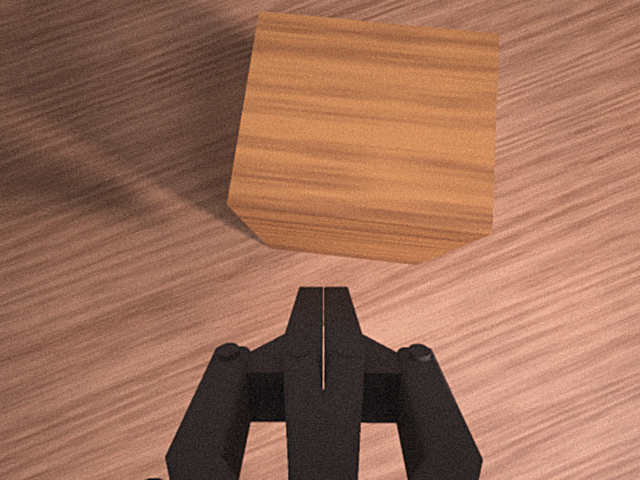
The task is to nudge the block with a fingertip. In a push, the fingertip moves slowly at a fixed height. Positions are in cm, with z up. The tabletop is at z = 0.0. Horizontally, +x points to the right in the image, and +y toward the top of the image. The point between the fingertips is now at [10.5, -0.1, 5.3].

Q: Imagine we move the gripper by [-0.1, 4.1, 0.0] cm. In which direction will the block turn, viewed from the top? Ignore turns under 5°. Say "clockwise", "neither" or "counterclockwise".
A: clockwise
